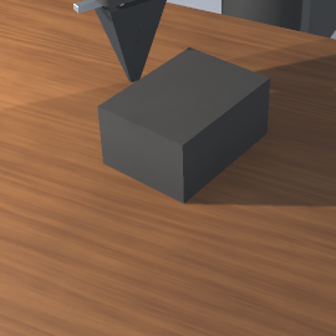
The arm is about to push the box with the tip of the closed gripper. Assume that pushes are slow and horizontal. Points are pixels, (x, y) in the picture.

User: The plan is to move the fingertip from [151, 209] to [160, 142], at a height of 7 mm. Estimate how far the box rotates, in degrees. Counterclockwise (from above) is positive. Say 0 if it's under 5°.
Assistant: -17

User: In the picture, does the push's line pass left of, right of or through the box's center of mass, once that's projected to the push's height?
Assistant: Left of it

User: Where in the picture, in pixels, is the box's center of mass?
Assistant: [186, 120]

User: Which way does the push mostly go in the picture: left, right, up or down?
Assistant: up
